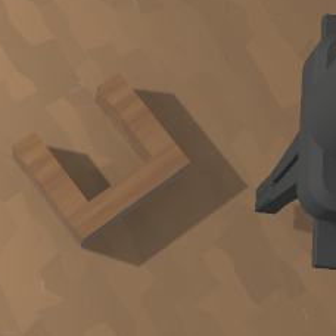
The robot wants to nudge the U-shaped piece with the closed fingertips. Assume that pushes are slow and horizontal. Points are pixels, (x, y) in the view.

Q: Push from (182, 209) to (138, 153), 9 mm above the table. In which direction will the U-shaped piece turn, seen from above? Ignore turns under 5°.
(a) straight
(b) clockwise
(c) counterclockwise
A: c
